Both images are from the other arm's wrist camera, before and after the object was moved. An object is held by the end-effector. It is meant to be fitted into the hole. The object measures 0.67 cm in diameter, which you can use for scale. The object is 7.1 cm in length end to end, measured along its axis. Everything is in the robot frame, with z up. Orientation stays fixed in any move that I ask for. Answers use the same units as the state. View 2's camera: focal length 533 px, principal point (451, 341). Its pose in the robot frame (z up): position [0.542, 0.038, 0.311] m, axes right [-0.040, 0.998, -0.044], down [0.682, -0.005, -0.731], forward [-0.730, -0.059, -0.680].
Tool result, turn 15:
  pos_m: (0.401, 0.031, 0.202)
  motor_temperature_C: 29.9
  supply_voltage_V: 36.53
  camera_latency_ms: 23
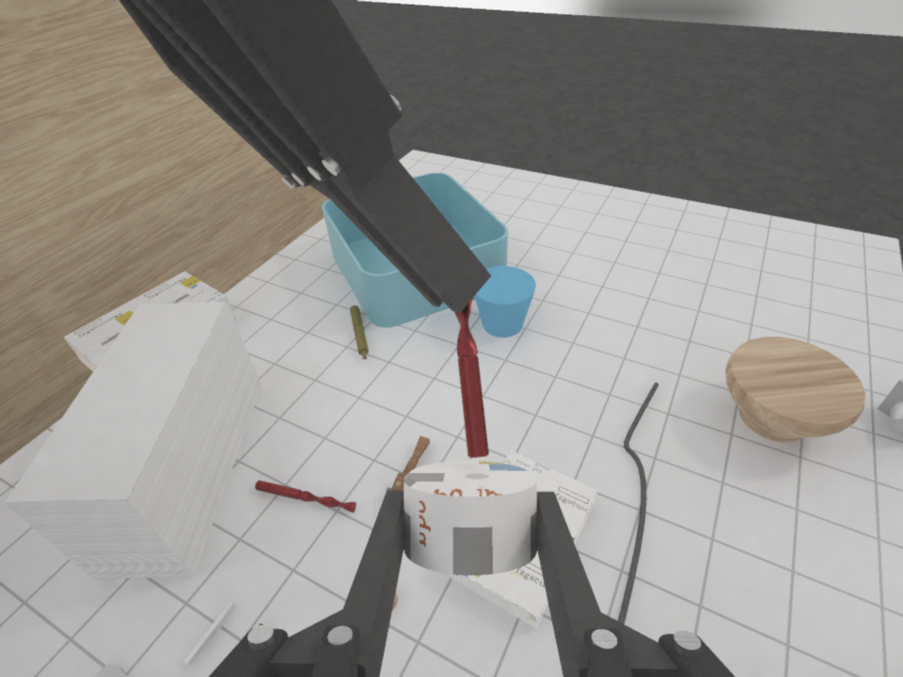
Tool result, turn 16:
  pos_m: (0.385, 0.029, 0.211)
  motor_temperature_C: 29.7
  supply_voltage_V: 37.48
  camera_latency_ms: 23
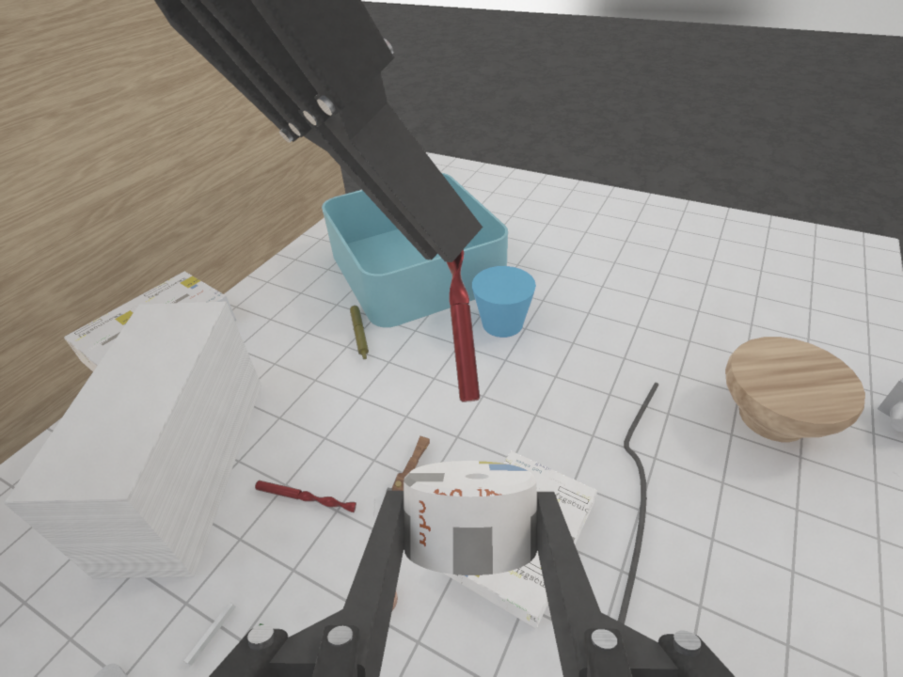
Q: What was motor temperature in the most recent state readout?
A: 29.7 C
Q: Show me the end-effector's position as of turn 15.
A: (0.401, 0.031, 0.202)
